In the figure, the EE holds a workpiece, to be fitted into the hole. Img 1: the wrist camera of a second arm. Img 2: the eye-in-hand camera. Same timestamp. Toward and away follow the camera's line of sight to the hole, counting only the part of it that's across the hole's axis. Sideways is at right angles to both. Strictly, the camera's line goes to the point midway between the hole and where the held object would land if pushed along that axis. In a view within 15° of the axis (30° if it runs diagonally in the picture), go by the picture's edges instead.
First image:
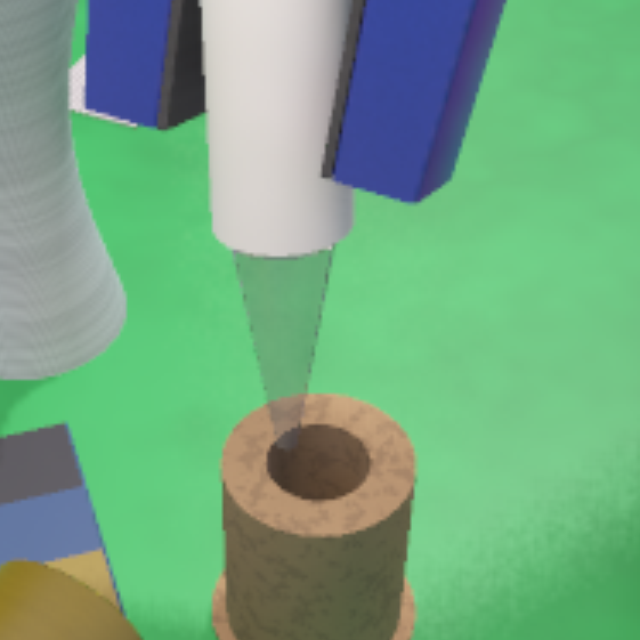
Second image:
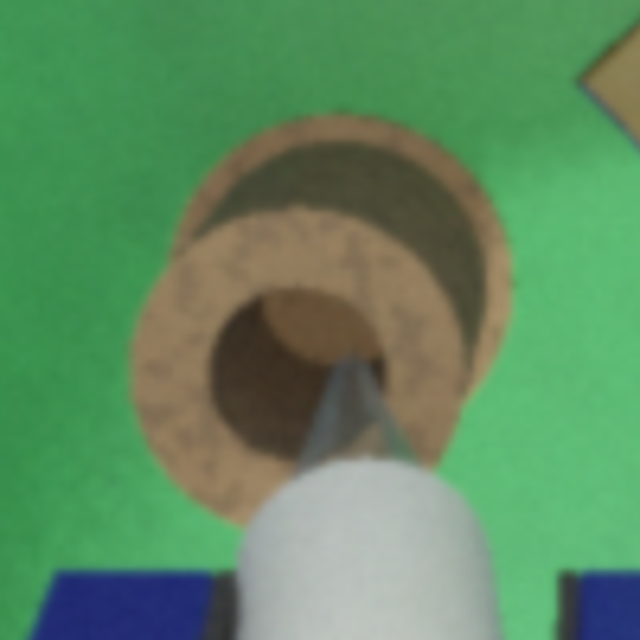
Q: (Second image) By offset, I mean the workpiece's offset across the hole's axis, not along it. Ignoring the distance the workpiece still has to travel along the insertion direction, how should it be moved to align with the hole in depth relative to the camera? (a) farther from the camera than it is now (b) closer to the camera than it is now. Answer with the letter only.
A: a
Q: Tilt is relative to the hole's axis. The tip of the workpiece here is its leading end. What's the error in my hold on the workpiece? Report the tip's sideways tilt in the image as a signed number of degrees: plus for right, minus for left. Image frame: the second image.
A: -11°
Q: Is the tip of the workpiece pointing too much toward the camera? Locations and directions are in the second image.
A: Yes
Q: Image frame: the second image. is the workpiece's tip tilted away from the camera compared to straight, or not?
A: no
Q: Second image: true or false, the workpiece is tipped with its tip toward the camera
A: true
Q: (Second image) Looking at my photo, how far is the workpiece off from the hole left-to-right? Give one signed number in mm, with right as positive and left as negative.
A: +3.3 mm
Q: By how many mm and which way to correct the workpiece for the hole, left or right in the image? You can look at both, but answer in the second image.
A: 3.3 mm left
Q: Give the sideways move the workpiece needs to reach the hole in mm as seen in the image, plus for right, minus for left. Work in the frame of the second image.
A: -3.3 mm
